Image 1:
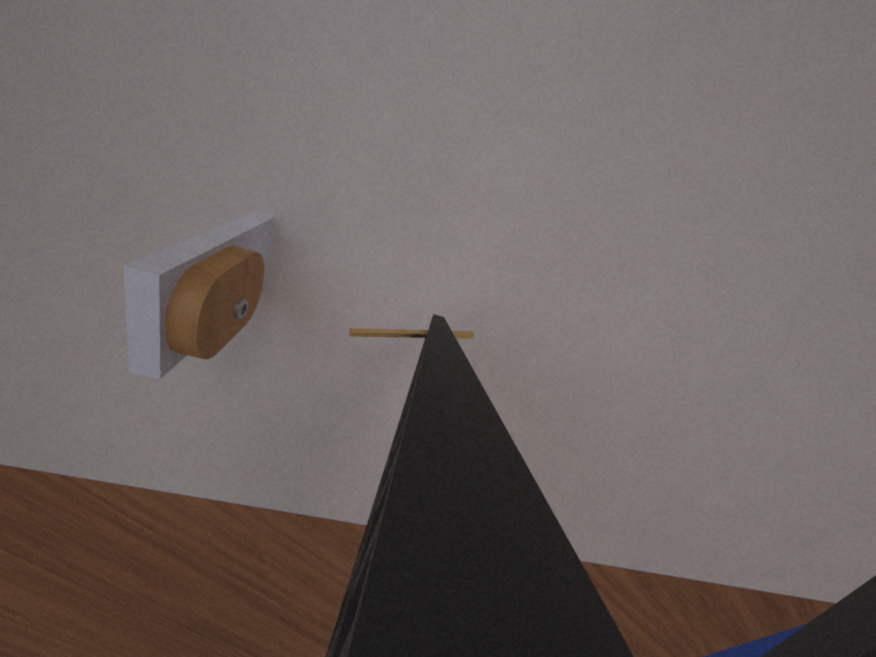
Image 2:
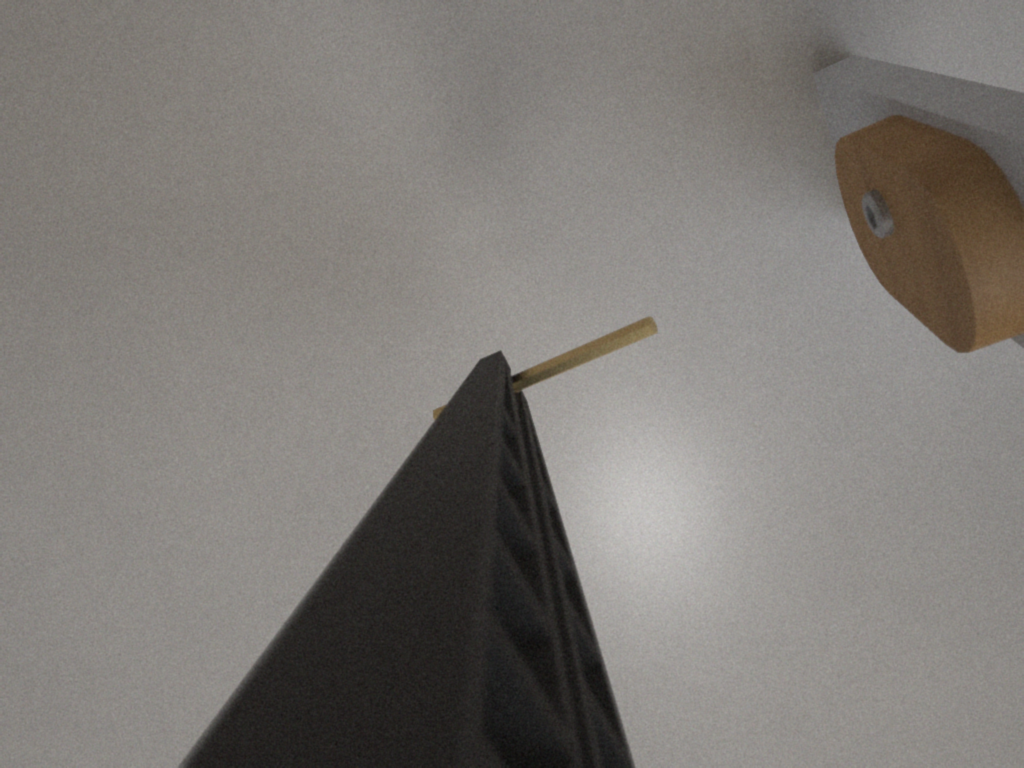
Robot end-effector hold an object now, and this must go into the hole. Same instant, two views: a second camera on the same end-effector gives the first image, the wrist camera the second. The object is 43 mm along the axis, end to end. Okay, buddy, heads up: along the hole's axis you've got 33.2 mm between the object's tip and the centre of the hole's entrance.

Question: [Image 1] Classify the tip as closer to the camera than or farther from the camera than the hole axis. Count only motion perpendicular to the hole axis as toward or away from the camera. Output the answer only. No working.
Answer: Closer

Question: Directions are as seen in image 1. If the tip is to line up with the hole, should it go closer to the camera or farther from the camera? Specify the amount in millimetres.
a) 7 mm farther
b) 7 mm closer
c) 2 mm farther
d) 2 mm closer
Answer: c

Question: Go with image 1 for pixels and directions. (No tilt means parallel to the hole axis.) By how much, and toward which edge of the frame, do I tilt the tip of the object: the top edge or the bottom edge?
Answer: 14° toward the top edge

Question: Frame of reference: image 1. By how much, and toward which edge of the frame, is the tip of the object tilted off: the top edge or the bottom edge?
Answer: 14° toward the bottom edge

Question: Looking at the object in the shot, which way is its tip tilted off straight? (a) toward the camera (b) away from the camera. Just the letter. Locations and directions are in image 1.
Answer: a

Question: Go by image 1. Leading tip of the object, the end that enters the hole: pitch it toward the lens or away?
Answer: Away

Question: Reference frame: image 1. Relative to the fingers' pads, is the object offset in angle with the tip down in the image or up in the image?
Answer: Down

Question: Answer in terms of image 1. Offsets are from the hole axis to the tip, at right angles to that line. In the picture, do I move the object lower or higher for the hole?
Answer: Move it lower in the picture.

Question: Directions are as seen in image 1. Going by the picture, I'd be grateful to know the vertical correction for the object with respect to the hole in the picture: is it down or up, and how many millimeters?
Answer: Down, 2 mm
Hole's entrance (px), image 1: [244, 309]
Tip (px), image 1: [349, 332]
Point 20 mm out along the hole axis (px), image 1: [308, 326]
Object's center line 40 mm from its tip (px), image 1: [464, 334]
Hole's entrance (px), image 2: [871, 216]
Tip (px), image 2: [653, 324]
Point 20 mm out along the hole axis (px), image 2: [732, 273]
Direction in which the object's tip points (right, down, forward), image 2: [0.80, -0.34, -0.50]
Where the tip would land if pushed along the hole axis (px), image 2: [878, 234]
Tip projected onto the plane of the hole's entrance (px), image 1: [243, 304]

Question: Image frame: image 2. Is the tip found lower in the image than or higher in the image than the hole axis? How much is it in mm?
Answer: Lower, 3 mm
